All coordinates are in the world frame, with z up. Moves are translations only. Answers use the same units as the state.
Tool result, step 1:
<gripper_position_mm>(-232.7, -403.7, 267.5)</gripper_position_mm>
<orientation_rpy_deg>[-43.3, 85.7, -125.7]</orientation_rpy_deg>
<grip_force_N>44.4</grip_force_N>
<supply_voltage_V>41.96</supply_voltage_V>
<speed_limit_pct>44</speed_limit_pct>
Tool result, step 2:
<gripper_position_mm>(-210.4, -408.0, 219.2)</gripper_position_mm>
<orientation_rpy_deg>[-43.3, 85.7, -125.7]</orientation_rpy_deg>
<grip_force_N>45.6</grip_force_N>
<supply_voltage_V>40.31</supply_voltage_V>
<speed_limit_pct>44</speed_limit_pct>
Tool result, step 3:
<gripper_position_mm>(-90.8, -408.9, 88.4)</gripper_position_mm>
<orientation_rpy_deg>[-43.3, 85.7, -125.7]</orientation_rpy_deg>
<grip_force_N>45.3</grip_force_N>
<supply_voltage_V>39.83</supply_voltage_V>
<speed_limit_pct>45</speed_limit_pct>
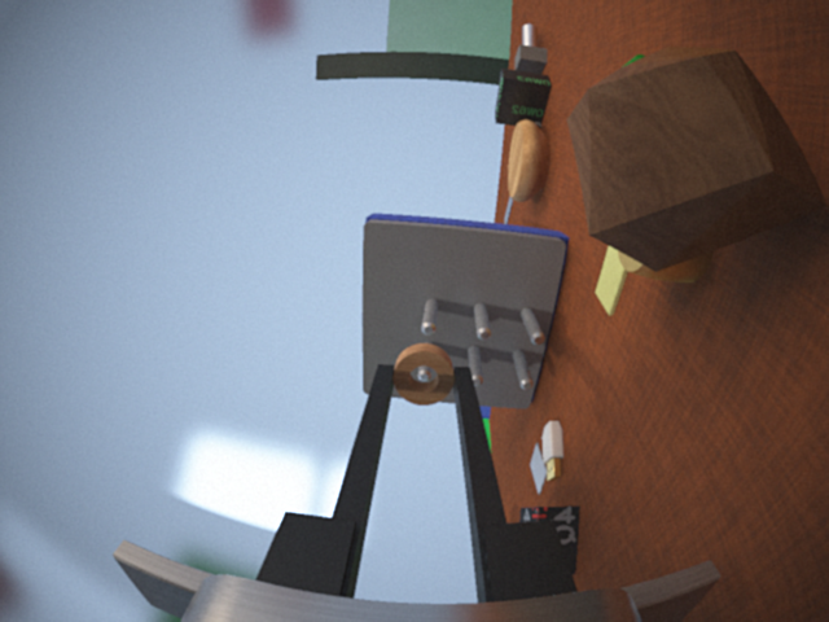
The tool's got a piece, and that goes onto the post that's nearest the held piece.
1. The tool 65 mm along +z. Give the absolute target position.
(-90.8, -408.9, 153.4)
